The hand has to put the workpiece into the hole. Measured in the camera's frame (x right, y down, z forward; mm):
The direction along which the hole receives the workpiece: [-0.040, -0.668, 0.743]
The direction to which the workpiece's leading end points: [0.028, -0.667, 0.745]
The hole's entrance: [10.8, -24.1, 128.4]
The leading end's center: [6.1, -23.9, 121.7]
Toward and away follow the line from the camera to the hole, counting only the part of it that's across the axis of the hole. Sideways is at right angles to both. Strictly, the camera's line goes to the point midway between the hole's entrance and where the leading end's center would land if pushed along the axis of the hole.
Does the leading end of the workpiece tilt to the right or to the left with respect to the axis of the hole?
Right

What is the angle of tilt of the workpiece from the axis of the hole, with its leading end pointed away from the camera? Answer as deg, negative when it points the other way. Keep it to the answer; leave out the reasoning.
+1

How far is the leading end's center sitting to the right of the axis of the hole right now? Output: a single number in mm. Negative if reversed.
-4.0

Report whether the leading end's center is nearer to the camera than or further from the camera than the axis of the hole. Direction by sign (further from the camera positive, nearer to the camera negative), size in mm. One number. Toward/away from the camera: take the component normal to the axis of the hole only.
-5.2
